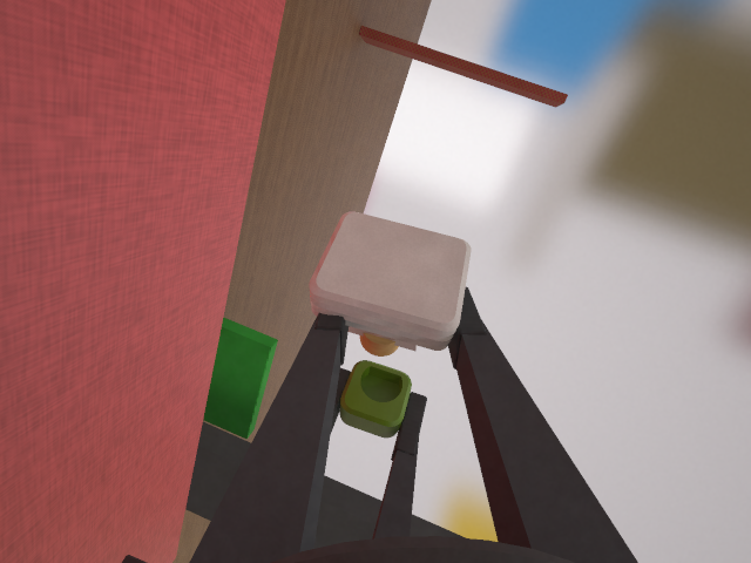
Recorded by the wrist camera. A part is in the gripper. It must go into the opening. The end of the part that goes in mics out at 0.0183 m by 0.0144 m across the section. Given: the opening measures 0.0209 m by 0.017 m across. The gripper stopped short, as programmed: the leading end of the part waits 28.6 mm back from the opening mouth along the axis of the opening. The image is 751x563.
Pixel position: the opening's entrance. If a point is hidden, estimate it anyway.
(381, 382)
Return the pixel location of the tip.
(380, 338)
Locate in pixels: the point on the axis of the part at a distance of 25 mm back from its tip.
(386, 308)
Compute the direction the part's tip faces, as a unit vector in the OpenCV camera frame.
[-0.09, 0.60, 0.80]
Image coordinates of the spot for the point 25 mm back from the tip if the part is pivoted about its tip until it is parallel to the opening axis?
(387, 303)
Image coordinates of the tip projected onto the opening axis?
(389, 351)
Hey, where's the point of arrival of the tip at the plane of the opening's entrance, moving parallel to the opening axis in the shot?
(373, 370)
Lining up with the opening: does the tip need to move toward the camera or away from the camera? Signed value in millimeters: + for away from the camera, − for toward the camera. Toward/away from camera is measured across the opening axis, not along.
-5.4
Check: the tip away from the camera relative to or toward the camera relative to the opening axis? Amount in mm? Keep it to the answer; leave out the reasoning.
5.4 mm away
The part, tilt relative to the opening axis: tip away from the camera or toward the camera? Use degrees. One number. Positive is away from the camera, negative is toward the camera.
5
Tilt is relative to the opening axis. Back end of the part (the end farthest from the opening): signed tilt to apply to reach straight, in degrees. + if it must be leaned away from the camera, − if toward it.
5°
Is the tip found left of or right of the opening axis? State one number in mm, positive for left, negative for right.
5.2
